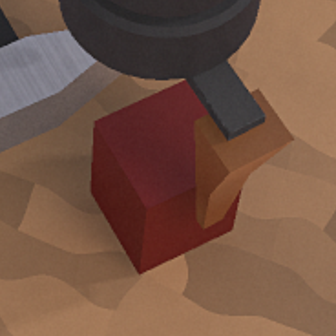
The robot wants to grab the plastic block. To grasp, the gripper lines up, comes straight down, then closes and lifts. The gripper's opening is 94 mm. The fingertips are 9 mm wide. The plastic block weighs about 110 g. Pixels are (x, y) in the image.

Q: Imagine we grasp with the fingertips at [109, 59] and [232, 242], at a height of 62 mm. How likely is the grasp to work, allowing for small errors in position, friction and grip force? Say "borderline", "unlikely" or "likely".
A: borderline
